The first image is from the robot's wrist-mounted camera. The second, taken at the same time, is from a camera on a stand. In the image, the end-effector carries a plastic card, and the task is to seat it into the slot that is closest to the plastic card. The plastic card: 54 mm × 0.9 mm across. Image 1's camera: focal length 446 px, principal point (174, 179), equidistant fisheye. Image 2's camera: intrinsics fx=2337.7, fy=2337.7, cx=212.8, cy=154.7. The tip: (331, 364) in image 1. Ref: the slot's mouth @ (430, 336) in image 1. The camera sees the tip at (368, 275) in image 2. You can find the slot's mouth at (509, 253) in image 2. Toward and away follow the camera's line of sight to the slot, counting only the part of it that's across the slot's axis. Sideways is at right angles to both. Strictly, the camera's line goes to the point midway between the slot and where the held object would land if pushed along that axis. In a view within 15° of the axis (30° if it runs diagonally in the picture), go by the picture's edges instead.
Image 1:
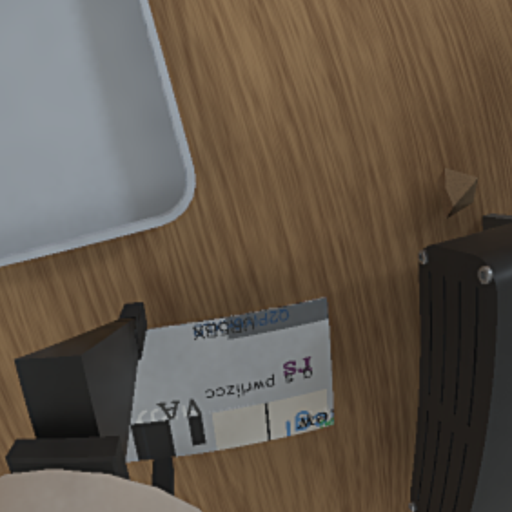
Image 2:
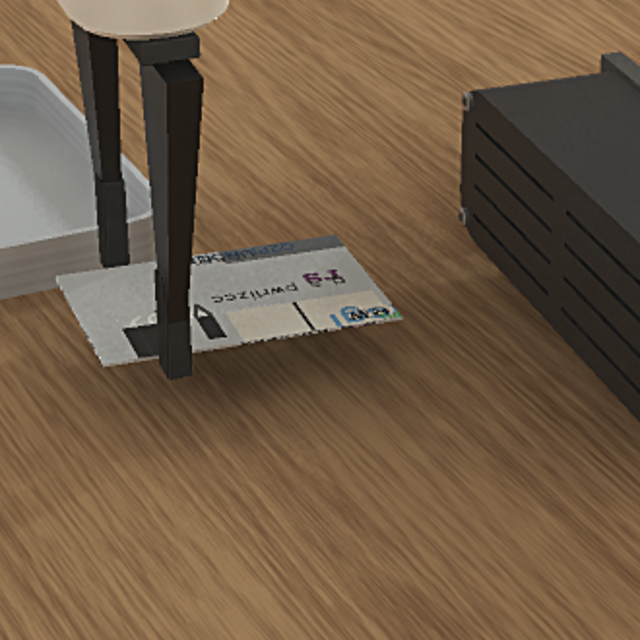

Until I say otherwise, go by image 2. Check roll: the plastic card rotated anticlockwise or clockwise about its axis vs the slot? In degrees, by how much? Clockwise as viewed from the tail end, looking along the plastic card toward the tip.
0 degrees
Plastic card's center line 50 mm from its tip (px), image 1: (197, 392)
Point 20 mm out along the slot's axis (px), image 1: (388, 349)
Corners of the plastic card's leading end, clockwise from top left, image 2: (337, 236), (400, 314), (400, 317), (337, 239)
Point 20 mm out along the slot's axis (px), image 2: (446, 263)
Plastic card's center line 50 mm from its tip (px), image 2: (201, 301)
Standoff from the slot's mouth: 44 mm
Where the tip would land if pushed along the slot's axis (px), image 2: (509, 253)
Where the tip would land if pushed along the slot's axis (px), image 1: (430, 335)

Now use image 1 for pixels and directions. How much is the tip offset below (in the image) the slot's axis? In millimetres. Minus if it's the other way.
0
